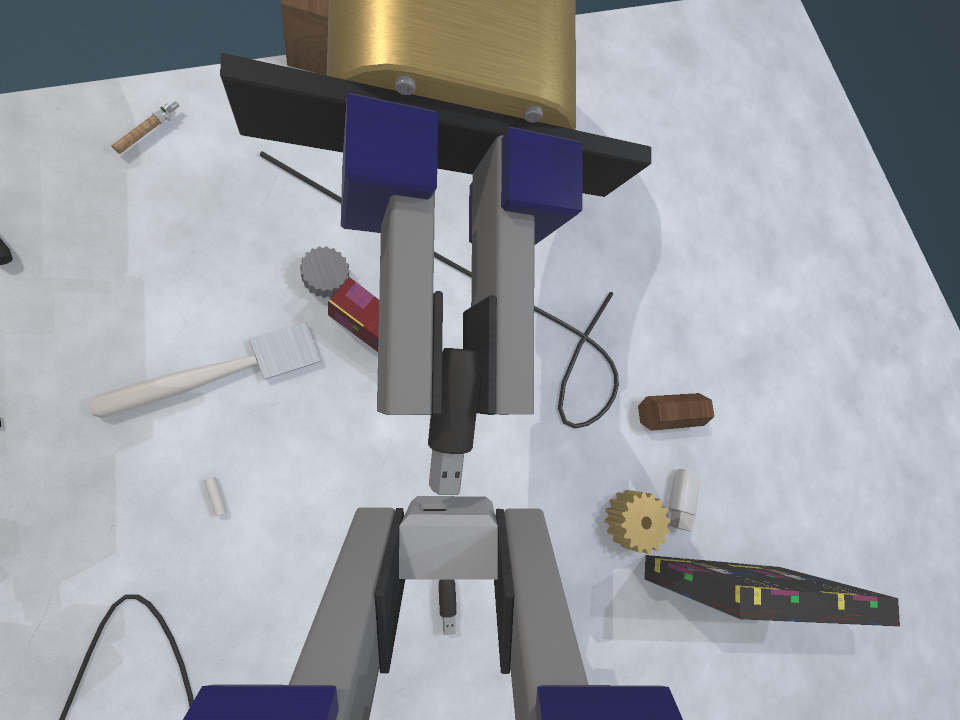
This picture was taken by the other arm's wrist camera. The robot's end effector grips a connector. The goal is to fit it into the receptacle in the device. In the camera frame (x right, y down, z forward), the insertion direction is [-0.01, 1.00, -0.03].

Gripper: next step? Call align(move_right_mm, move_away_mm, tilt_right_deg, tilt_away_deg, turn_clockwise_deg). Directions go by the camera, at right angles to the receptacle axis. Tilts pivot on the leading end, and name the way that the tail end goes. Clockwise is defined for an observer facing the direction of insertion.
align(-2.9, 3.6, -5, 8, 17)
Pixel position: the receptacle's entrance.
(434, 507)
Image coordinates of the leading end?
(445, 490)
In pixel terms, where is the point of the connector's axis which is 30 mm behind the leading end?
(456, 382)
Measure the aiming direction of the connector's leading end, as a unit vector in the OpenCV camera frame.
[-0.11, 0.99, 0.10]
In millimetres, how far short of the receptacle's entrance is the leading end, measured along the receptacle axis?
5.7 mm
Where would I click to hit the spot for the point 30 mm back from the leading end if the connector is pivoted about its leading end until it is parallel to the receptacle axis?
(446, 380)
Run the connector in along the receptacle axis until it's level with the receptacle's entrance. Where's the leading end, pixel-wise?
(445, 510)
